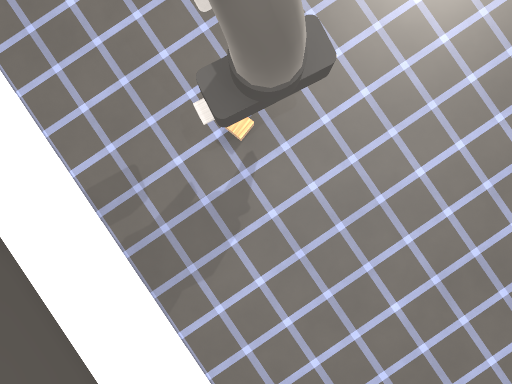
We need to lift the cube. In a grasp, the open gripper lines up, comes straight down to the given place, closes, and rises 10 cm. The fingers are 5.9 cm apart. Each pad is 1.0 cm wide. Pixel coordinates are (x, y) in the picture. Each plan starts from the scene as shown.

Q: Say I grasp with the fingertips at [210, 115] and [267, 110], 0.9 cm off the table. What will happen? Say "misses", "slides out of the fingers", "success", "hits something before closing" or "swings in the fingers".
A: slides out of the fingers

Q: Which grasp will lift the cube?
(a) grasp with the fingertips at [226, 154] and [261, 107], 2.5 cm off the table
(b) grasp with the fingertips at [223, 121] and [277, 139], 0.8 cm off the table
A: (b)

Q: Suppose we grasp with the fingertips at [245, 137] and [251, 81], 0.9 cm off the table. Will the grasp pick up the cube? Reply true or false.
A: false

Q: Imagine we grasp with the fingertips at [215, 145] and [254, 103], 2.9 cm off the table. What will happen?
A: The fingers miss it, and close on air.

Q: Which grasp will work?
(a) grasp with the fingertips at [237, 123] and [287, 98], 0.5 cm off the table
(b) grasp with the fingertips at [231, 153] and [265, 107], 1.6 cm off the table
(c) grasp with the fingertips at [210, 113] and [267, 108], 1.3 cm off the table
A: (b)

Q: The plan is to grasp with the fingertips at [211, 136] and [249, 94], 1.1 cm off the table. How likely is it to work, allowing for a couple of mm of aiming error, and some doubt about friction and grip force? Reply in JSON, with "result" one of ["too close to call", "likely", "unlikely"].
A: {"result": "likely"}

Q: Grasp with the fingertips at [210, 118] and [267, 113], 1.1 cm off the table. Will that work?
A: No.

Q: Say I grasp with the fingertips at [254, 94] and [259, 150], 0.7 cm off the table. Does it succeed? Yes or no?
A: No

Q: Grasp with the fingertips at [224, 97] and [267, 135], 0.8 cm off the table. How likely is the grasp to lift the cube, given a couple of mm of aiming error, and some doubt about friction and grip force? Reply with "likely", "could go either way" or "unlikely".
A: likely
